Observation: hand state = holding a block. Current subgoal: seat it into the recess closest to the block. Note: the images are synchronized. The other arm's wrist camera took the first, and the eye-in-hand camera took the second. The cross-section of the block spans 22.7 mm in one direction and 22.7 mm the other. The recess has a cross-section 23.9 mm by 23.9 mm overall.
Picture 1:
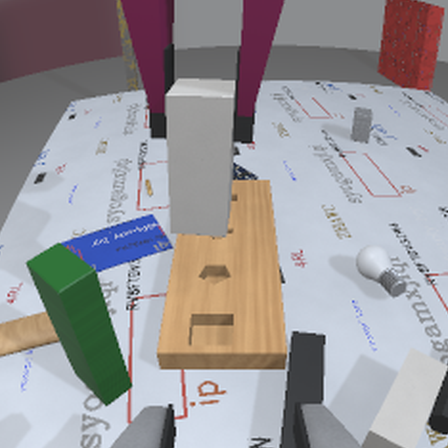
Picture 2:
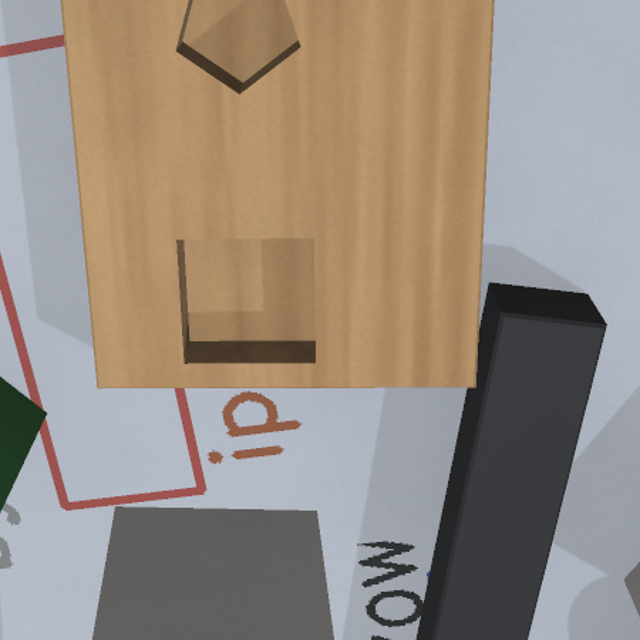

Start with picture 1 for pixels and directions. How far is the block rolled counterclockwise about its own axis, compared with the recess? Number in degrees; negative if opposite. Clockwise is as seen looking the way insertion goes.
-4

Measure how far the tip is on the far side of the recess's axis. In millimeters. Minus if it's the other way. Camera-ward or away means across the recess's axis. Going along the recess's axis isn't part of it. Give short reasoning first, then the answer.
Picture 1: tip at (201, 220), recess at (211, 328)
Picture 2: tip at (214, 589), recess at (247, 302)
Let g be the gap along the axis, d the offset away from picture 1's camera, and s the offset to the right in picture 1
s ≈ -0.5 mm
In picture 1 it looks 46.6 mm out along the axis: 0.69 g + 0.73 d = 46.6
In picture 2 it looks 33.6 mm out along the axis: 0.39 g - 0.89 d - 0.25 s = 33.6
Solving: g = 73.3 mm, d = -5.5 mm
Answer: -5.5

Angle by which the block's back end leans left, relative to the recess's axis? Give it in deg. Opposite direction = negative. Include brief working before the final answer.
Tip at (201, 220)
50 mm back along its center line: (203, 110)
If it were straight, that would be at (193, 109)
The difference has a component of 9.7 px right
At about 2.79 px/mm, that's 9.7 / 2.79 = 3.5 mm
Its back end leans asin(3.5 / 50) = 4° that way, so its tip points left
Answer: -4

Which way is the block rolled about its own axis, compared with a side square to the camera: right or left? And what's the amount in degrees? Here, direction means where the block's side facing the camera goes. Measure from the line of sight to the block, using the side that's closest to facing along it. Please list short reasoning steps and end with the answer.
Across its tip, its midline runs from (175, 219) to (228, 222)
Square to the camera, that would run from (175, 220) to (228, 220)
So it's rolled about 7° left
Answer: 7° left

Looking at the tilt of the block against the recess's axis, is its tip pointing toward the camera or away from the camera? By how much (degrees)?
1° away

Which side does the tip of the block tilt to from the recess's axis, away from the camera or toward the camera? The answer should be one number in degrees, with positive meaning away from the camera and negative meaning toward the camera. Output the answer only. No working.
1
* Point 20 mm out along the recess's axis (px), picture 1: (209, 302)
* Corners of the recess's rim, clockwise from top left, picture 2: (176, 239), (314, 237), (315, 363), (184, 363)
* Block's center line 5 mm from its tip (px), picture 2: (213, 617)
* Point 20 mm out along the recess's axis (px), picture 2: (240, 350)
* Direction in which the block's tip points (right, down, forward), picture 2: [0.01, -0.37, 0.93]
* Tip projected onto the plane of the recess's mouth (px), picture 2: (248, 331)
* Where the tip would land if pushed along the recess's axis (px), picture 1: (211, 336)

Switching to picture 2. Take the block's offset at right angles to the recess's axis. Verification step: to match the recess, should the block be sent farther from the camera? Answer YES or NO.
NO

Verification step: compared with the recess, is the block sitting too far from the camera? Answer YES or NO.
YES
